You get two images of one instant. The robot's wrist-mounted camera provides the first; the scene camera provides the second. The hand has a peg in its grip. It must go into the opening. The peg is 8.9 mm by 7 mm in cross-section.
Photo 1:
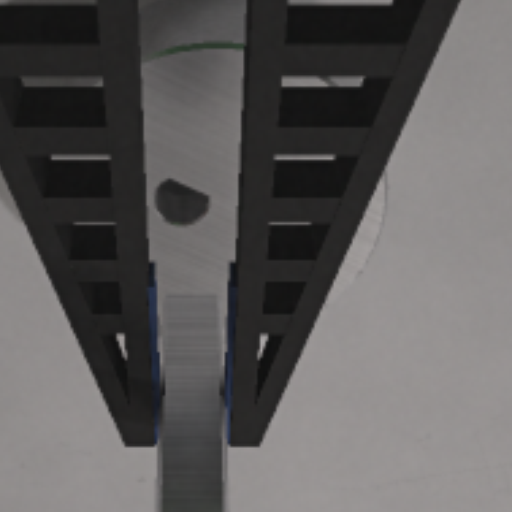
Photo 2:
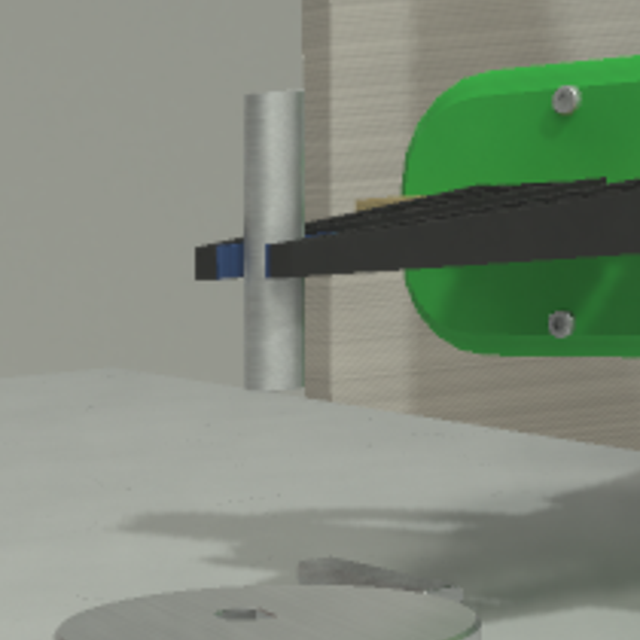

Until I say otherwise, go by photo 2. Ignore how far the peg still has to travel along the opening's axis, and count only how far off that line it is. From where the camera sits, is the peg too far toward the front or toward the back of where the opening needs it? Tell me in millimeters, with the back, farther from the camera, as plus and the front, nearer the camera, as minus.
+2 mm
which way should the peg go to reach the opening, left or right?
left
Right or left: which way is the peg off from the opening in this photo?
It's off to the right.
